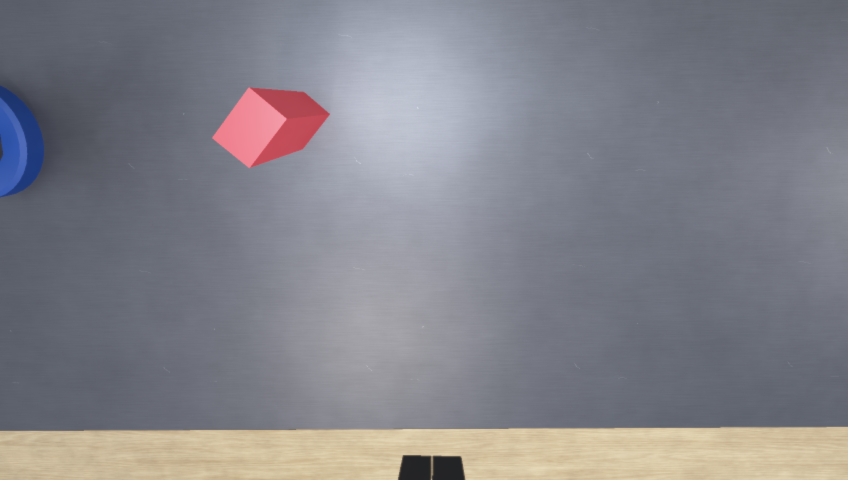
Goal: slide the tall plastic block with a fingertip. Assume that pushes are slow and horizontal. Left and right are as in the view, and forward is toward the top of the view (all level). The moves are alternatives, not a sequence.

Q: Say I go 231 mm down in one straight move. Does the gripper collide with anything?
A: No

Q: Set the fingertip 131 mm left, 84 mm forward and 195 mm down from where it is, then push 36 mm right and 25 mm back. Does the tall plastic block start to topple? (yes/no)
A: yes
